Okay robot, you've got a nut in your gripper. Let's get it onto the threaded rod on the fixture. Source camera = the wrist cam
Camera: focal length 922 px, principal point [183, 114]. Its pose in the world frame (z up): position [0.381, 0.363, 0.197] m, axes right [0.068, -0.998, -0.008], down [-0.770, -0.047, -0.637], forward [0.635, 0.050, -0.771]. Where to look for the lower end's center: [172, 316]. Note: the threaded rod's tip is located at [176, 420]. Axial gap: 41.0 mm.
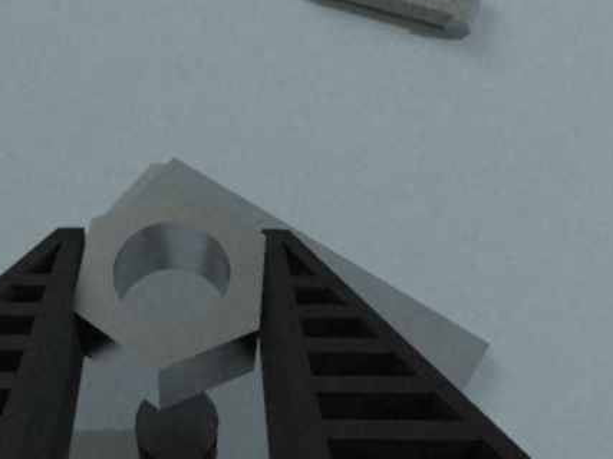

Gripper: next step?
It's lined up and straight, so push it straight on.
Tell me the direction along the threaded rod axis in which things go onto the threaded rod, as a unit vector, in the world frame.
[0.00, 0.00, -1.00]
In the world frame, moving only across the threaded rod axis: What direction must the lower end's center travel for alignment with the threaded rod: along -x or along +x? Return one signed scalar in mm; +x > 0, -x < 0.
0
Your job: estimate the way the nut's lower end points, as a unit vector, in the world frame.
[0.00, 0.00, -1.00]
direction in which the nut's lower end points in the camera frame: [0.00, 0.64, 0.77]
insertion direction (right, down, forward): [0.01, 0.64, 0.77]
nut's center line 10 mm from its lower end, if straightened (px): [171, 284]
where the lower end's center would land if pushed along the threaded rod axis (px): [176, 419]
